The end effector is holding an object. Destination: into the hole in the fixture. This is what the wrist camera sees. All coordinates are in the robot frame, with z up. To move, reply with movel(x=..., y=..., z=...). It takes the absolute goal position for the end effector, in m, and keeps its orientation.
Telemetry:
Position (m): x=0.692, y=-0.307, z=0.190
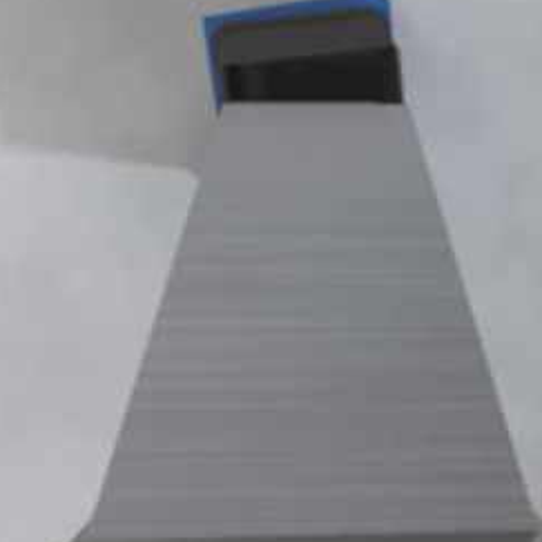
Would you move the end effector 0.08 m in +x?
movel(x=0.772, y=-0.307, z=0.190)
